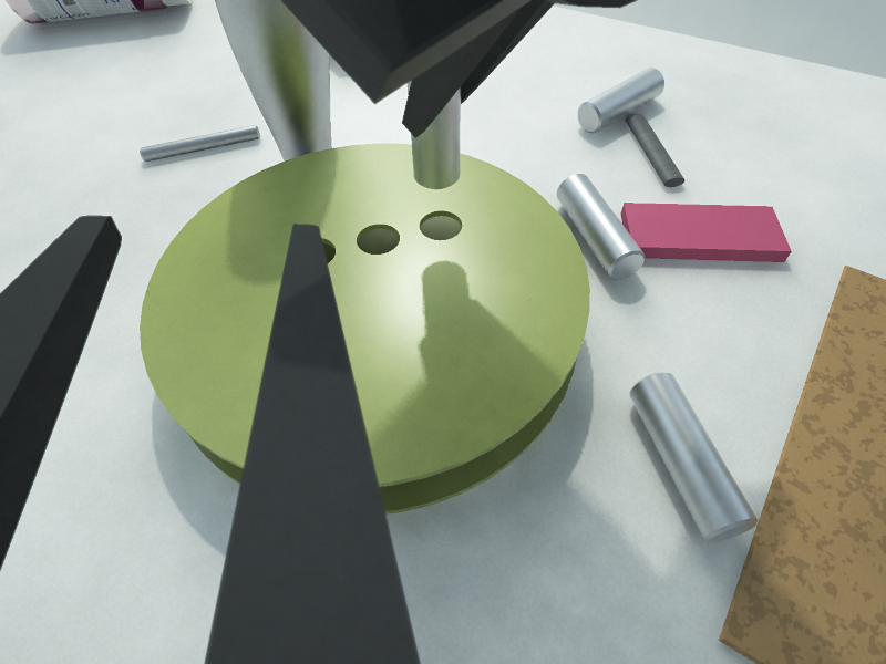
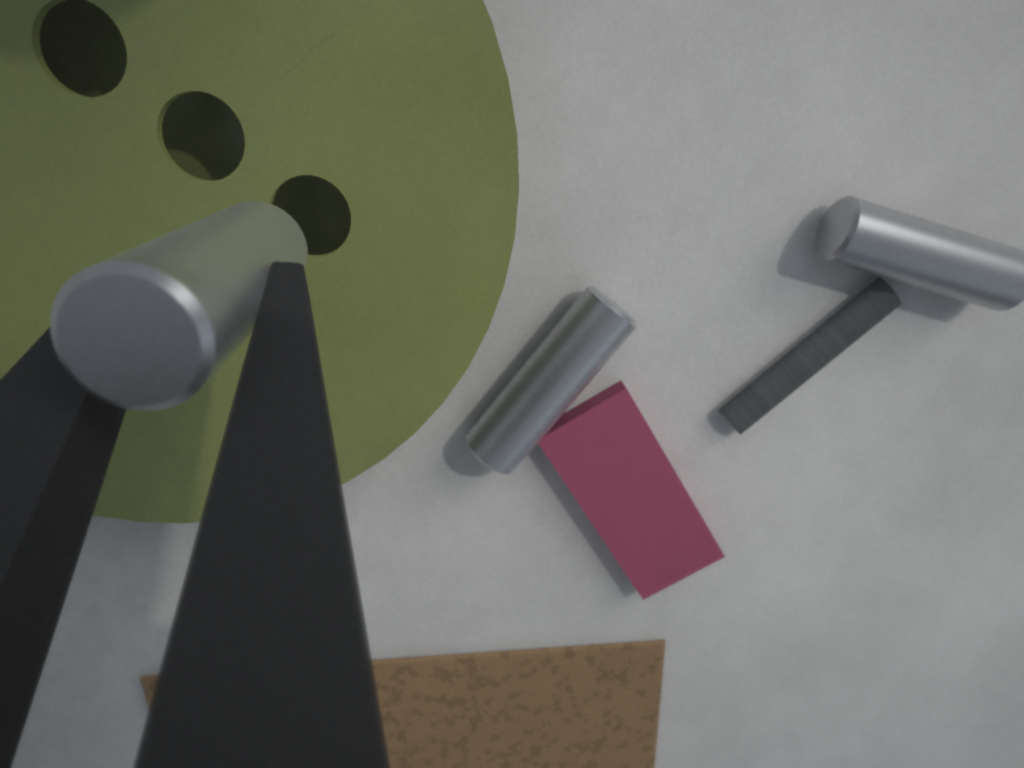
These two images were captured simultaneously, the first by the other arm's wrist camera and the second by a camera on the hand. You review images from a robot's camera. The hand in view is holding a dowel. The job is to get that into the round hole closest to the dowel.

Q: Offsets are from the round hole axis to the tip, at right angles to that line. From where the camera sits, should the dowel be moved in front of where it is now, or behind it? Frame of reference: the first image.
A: behind
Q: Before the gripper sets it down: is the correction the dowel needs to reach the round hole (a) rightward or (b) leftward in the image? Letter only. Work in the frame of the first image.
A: a
